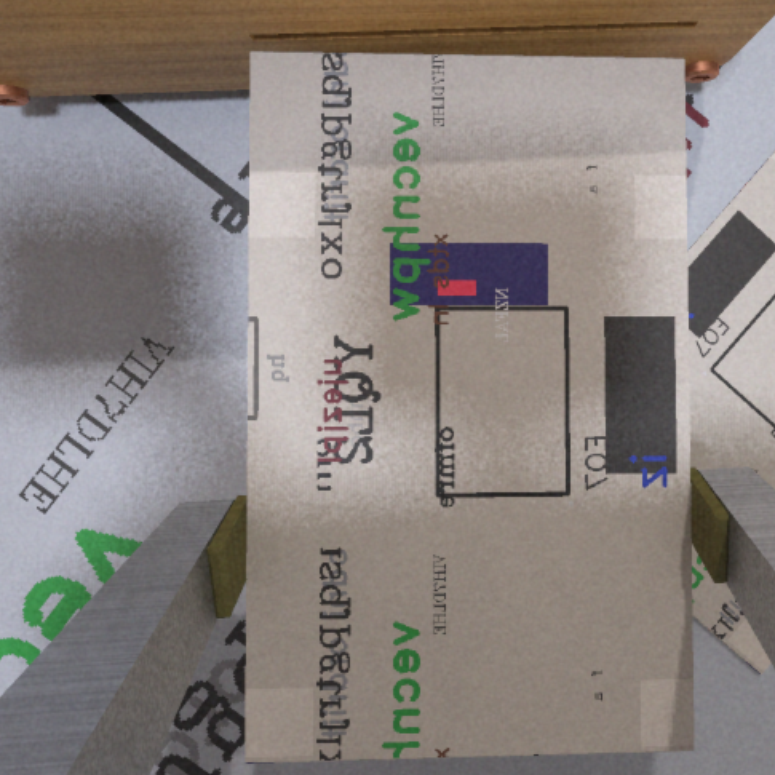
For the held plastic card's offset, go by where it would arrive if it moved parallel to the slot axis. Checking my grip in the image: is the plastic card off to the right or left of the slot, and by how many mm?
Left, 1.1 mm

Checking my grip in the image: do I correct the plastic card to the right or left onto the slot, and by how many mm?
Right, 1.1 mm

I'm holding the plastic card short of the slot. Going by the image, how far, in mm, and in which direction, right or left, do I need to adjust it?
1.1 mm, right

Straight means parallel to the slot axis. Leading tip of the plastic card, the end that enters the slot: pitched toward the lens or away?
Away

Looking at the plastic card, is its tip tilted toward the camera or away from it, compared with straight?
away

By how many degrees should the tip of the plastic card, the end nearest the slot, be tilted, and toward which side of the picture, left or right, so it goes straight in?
3° to the left

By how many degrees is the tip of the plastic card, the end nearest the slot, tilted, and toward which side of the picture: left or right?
3° to the right

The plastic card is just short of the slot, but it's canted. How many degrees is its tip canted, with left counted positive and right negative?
-3°
